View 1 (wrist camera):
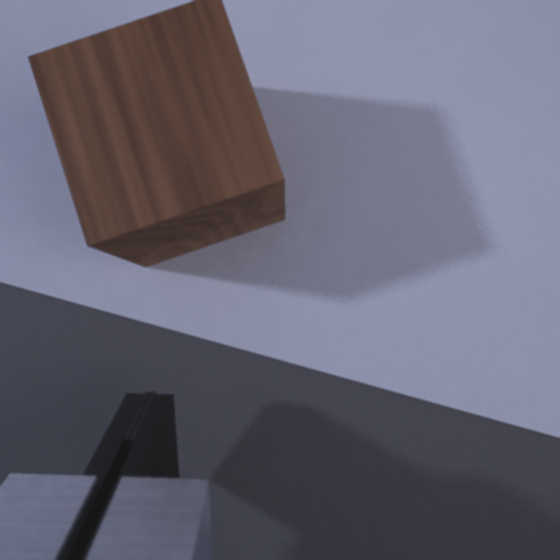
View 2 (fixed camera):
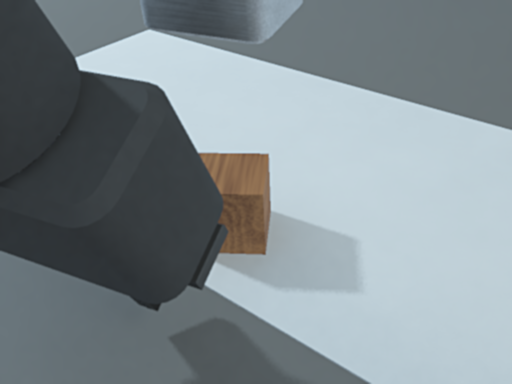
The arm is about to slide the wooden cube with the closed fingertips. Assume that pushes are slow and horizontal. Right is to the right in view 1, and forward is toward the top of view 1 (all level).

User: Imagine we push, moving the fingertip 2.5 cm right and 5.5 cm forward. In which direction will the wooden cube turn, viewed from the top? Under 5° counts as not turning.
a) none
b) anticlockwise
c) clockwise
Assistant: b

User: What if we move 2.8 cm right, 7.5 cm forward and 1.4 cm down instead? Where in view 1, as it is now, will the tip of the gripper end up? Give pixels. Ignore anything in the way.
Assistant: [286, 121]
